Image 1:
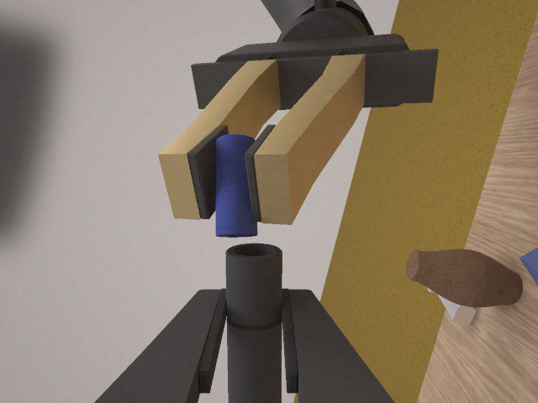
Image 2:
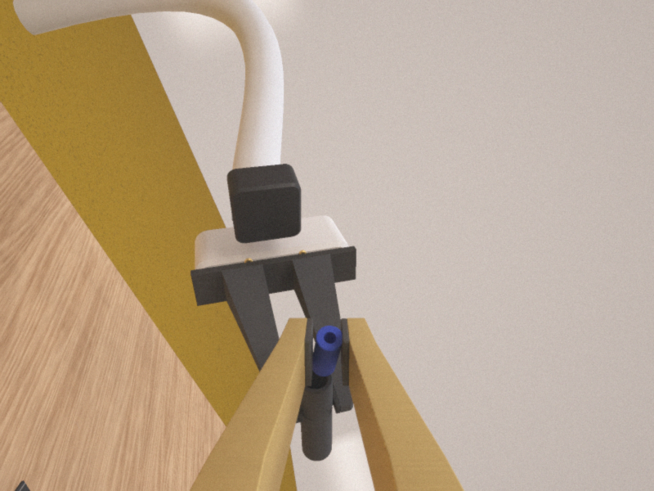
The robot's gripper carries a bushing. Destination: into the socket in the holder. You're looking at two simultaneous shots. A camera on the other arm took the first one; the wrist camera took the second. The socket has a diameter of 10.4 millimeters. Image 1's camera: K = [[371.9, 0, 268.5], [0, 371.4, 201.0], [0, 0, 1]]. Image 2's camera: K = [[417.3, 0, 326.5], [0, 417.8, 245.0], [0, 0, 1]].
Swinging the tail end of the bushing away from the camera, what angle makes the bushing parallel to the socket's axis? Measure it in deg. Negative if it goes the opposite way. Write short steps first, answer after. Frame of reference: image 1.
If it were straight, the bushing would be seen about 76° from end-on
It's seen about 95° from end-on
Its tail end leans 95 - 76 = 19° further from the camera, so its leading end points nearer to the camera
Answer: -19
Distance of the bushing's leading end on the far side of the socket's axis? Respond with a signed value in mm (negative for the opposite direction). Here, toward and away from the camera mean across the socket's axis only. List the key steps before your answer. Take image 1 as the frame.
Image 1: leading end at (236, 235), socket at (253, 250)
Image 2: leading end at (323, 364), socket at (315, 378)
Let g be the gap along the axis, d the offset away from image 1's camera, and s the offset to the right in image 1
s ≈ -4.2 mm
In image 1 it looks 3.5 mm out along the axis: 0.96 g + 0.28 d + 0.01 s = 3.5
In image 2 it looks 5.5 mm out along the axis: 0.63 g - 0.74 d - 0.22 s = 5.5
Solving: g = 4.4 mm, d = -2.4 mm
Answer: -2.4
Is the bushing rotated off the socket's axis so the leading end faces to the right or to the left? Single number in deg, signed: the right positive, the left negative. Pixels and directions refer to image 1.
0
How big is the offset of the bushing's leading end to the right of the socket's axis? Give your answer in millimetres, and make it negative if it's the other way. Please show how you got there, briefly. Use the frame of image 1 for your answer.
Leading end at (236, 235), socket at (253, 250)
Gap along the axis ≈ 4.4 mm
Pushed straight in, it lands at (236, 253)
Its miss has a component of 17.2 px to the left
Scale that way ≈ 4.05 px/mm
Offset = 17.2 / 4.05 = 4.2 mm
Answer: -4.2
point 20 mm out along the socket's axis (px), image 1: (253, 170)
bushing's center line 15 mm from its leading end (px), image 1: (236, 175)
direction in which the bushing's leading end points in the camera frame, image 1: [0.02, 0.98, -0.18]
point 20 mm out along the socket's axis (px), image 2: (314, 343)
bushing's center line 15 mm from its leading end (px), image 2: (327, 348)
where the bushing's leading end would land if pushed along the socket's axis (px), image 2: (323, 371)
